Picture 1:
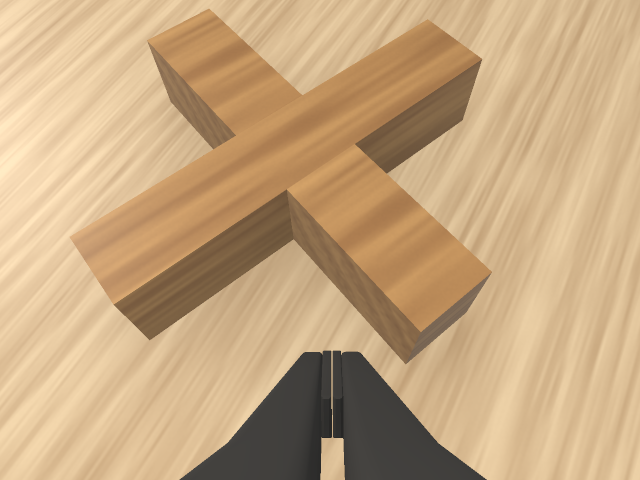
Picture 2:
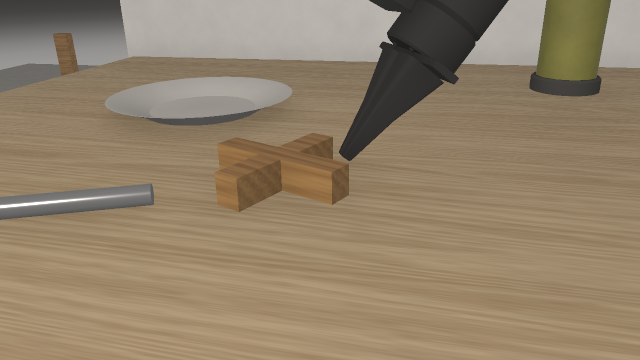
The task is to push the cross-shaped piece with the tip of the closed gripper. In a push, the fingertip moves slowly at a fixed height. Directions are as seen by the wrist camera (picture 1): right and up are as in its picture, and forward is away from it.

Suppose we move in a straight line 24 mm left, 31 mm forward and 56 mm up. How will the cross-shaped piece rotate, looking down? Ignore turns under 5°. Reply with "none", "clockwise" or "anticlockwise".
clockwise

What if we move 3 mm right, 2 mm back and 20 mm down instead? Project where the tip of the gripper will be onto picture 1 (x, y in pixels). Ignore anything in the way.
(345, 456)
